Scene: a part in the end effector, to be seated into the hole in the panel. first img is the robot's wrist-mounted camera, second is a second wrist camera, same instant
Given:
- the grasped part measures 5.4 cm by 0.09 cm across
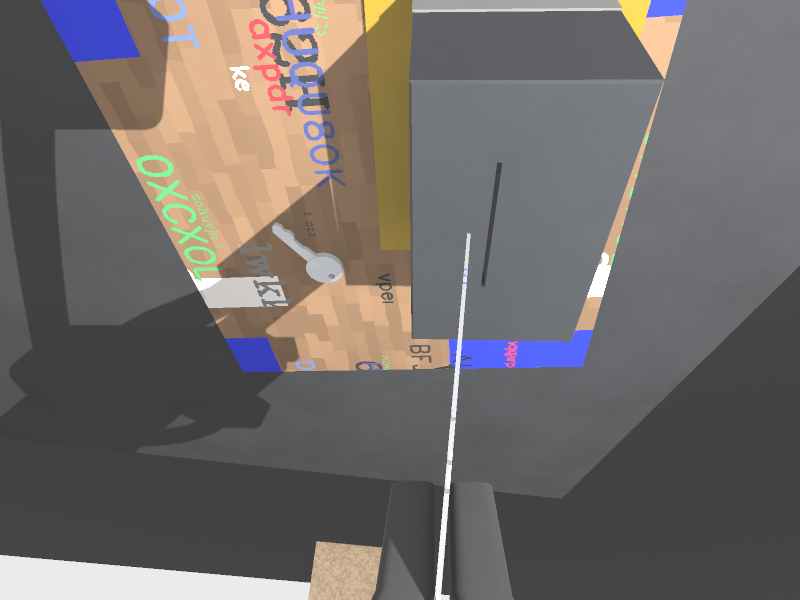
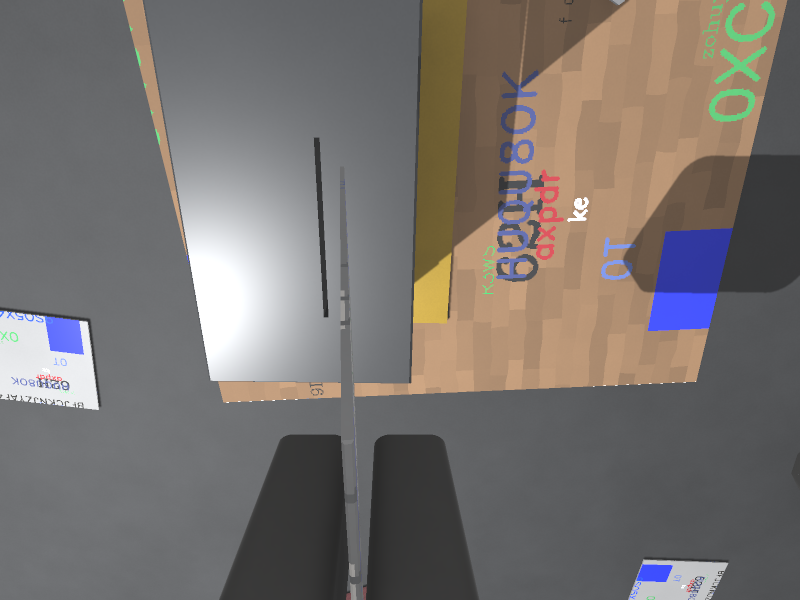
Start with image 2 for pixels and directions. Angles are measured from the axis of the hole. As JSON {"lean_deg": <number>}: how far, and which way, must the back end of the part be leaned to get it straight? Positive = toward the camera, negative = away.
{"lean_deg": -2.0}

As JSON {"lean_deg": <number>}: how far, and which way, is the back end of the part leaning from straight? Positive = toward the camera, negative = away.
{"lean_deg": 2.0}

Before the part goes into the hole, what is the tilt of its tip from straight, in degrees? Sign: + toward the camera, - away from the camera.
-2.0°

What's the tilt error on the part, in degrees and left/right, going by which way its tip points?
5.4° left

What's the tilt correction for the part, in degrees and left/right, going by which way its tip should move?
5.4° right

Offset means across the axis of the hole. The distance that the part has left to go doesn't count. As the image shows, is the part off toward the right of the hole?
Yes

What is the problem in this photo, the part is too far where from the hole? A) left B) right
B

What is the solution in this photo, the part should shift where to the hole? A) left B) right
A
